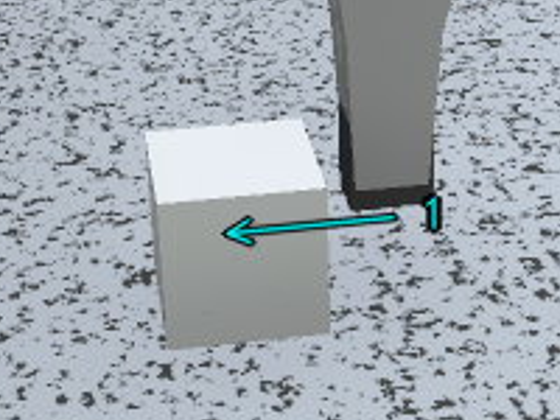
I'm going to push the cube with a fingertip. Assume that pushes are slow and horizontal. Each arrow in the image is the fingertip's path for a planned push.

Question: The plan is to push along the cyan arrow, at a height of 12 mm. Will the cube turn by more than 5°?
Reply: Yes
